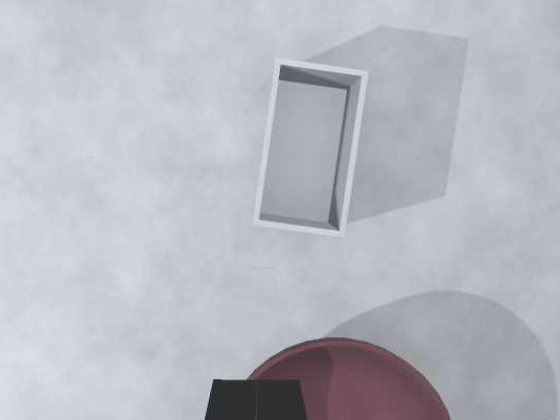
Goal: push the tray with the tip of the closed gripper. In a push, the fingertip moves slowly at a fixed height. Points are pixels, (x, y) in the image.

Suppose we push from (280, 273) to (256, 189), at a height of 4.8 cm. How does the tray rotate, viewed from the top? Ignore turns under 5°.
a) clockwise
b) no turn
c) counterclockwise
a
